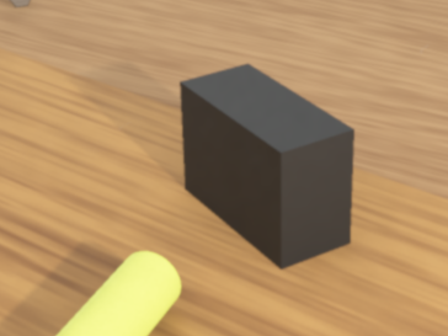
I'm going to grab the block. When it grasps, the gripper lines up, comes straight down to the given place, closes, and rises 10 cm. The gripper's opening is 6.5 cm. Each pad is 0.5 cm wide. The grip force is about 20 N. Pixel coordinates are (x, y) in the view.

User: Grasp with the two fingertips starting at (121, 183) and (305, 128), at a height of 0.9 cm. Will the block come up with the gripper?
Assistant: Yes
